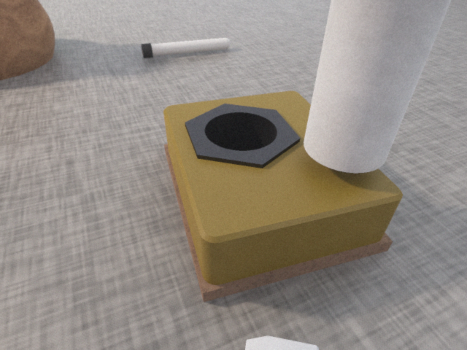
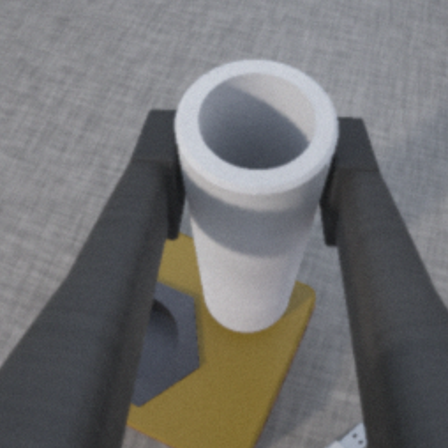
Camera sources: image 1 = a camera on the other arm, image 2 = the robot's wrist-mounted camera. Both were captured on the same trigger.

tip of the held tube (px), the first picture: (344, 147)
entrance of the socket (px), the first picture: (241, 129)
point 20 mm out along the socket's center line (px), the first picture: (242, 86)
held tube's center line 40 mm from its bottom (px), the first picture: (375, 39)
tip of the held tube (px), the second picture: (247, 290)
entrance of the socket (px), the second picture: (134, 336)
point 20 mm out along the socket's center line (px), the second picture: (123, 322)
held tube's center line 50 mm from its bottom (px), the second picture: (250, 236)
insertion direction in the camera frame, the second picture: [-0.02, 0.54, 0.84]
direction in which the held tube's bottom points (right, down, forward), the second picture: [-0.02, 0.54, 0.84]
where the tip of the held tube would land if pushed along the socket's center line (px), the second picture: (246, 294)
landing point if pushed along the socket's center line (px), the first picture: (341, 157)

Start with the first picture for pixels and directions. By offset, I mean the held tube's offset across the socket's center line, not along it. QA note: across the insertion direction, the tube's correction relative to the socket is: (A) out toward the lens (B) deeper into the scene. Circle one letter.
B

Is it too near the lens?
Yes

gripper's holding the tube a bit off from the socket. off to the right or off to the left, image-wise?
to the right

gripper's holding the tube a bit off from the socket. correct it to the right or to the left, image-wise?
to the left

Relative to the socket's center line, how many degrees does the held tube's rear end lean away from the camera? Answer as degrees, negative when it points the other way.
0
